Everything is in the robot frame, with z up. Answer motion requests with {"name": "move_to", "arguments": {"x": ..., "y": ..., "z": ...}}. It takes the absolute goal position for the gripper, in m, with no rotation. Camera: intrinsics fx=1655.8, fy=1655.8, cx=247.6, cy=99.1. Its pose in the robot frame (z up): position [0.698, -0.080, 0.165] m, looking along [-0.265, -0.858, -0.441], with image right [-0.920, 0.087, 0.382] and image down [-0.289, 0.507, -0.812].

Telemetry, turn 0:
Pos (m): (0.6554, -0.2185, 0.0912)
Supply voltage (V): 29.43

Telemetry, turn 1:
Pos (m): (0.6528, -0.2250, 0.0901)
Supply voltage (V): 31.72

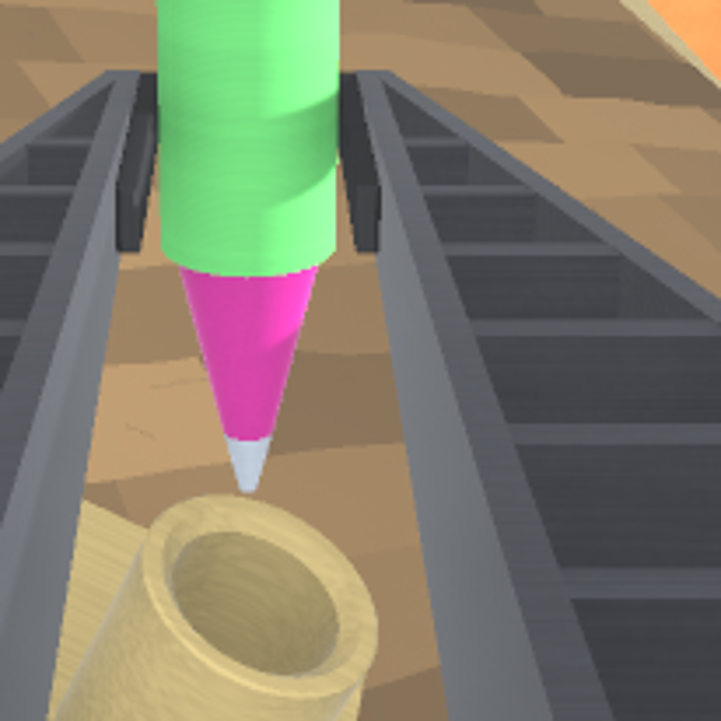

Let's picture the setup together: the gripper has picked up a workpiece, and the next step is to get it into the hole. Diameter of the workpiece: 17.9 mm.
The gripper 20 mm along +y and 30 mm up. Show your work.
Now at (0.6528, -0.2250, 0.0901)
Move by (0.0000, 0.0200, 0.0300)
x: 0.6528 + 0.0000 = 0.6528
y: -0.2250 + 0.0200 = -0.2050
z: 0.0901 + 0.0300 = 0.1201
So: {"name": "move_to", "arguments": {"x": 0.6528, "y": -0.2050, "z": 0.1201}}
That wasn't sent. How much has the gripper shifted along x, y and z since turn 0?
(-0.0026, -0.0065, -0.0011)
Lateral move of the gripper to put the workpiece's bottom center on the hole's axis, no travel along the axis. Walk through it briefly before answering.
Now at (0.6528, -0.2250, 0.0901)
Move by (-0.0037, 0.0073, 0.0000)
x: 0.6528 - 0.0037 = 0.6491
y: -0.2250 + 0.0073 = -0.2177
z: 0.0901 + 0.0000 = 0.0901
So: {"name": "move_to", "arguments": {"x": 0.6491, "y": -0.2177, "z": 0.0901}}
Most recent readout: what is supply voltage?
31.72 V
